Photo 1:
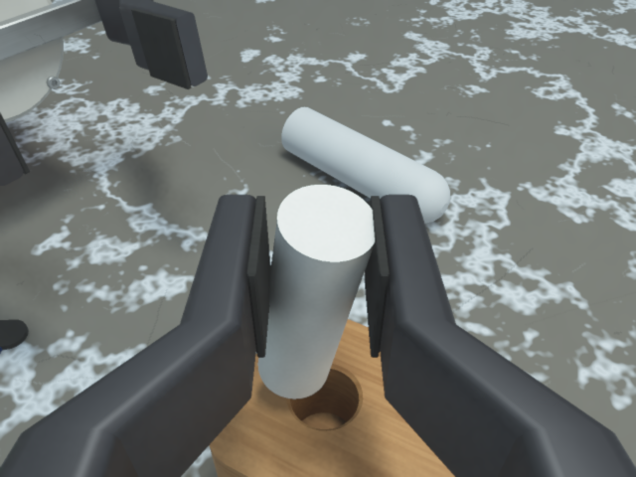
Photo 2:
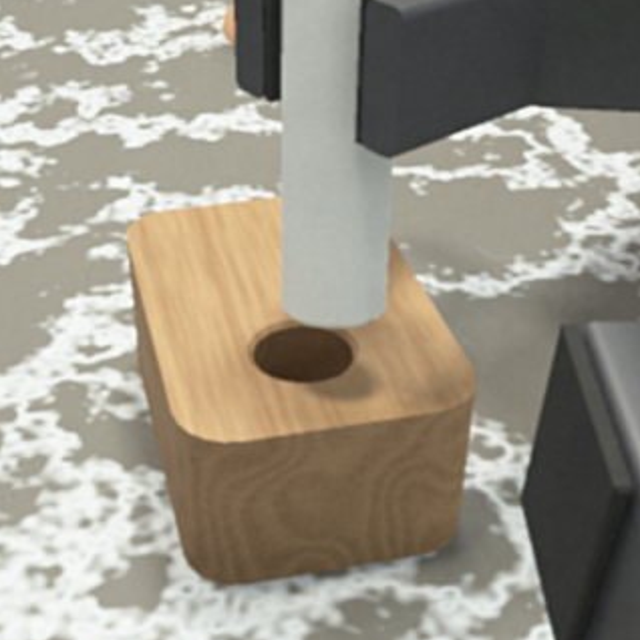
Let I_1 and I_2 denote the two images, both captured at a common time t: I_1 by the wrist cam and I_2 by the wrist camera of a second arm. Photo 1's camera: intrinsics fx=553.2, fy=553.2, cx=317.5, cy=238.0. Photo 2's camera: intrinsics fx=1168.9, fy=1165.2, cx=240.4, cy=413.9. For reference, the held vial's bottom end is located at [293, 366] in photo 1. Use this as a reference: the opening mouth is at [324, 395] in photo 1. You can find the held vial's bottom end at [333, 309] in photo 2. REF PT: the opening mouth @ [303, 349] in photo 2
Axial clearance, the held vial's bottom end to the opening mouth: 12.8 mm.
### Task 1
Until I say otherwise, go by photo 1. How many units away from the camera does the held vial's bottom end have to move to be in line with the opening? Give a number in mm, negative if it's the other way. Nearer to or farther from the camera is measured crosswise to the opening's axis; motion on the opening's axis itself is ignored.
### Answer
-0.5
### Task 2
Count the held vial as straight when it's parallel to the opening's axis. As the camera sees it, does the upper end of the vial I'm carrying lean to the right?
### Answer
Yes
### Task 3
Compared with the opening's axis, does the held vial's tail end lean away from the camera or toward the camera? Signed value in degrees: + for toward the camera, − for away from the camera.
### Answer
7.8
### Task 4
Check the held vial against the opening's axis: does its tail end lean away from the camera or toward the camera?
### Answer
Toward
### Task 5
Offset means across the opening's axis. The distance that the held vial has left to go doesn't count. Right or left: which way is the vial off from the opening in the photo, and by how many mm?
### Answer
Left, 8.0 mm
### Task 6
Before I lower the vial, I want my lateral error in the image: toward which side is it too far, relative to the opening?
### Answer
The left.
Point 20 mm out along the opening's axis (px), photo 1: [325, 350]
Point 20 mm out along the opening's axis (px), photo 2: [304, 254]
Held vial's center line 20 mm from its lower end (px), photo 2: [336, 196]
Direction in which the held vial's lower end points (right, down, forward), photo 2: [0.01, 0.89, 0.45]
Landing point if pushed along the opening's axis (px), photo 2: [331, 369]
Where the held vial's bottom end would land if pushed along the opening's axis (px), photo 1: [294, 394]
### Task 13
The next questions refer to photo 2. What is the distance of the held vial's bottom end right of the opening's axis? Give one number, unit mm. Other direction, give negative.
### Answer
5.2
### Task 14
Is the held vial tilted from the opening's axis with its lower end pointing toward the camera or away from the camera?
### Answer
Toward
